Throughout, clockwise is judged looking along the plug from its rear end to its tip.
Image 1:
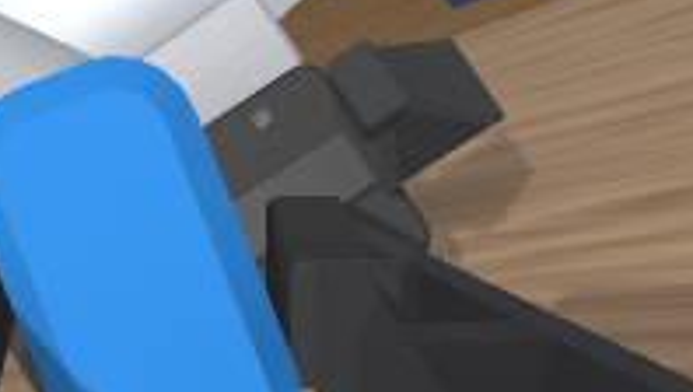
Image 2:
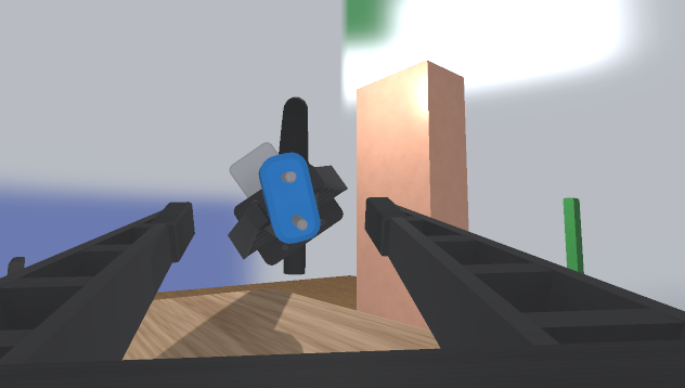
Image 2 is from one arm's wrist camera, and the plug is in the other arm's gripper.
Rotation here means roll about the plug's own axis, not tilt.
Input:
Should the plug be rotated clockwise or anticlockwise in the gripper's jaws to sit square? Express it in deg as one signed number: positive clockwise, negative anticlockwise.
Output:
20
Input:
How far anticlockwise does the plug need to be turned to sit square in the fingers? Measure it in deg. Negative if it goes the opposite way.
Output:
-20
